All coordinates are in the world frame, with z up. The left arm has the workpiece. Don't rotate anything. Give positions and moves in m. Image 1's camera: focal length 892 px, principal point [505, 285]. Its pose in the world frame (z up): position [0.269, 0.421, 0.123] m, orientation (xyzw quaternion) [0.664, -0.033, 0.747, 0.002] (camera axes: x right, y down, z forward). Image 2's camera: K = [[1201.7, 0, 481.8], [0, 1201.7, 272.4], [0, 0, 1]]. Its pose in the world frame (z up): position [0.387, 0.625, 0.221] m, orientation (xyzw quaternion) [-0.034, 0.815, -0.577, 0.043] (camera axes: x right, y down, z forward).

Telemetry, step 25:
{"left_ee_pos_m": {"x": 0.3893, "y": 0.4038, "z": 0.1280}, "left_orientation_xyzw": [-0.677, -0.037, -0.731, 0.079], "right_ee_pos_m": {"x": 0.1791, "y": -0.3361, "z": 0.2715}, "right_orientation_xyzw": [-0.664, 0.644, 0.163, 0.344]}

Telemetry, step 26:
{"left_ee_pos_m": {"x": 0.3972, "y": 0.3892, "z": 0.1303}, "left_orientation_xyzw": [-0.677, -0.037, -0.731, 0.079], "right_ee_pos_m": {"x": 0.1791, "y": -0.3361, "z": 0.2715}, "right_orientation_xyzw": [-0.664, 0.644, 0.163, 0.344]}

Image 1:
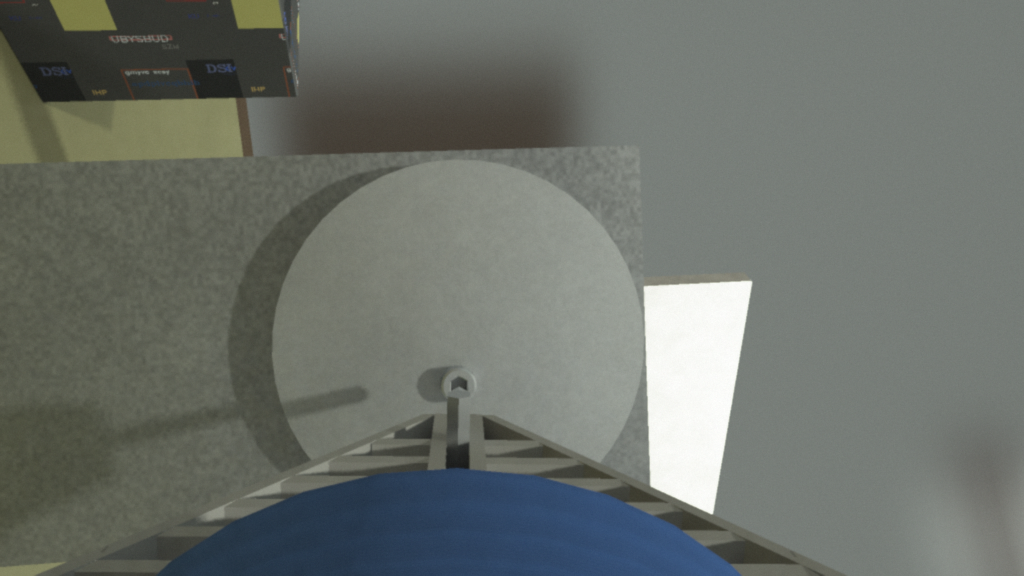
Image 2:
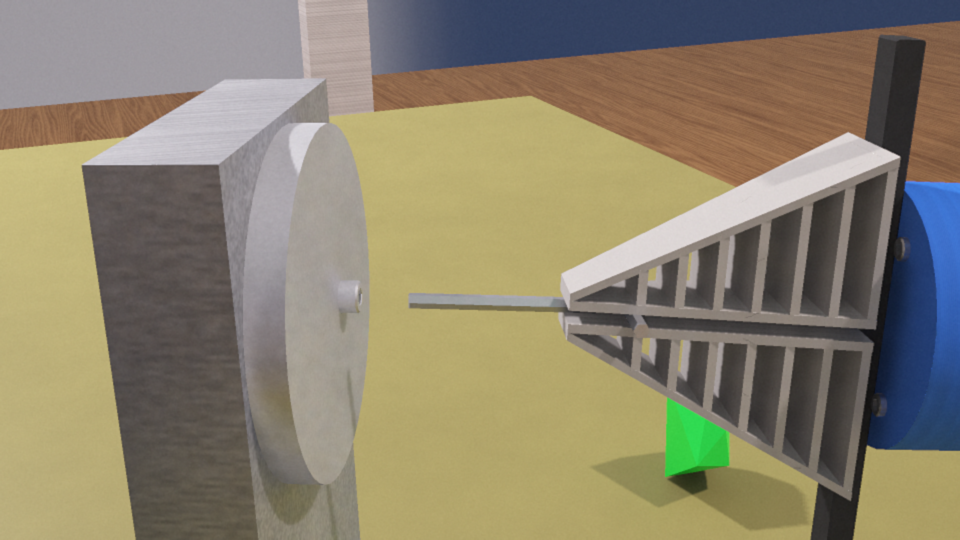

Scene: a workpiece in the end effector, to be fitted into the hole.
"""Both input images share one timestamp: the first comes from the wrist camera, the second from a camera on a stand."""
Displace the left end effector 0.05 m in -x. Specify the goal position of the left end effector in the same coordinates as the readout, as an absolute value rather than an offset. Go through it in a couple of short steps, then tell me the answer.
Now at {"x": 0.3972, "y": 0.3892, "z": 0.1303}
Move by {"x": -0.0500, "y": 0.0000, "z": 0.0000}
x: 0.3972 - 0.0500 = 0.3472
y: 0.3892 + 0.0000 = 0.3892
z: 0.1303 + 0.0000 = 0.1303
Answer: {"x": 0.3472, "y": 0.3892, "z": 0.1303}
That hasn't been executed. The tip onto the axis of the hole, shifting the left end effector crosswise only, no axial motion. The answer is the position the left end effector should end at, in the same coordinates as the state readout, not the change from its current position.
{"x": 0.3972, "y": 0.3892, "z": 0.1310}
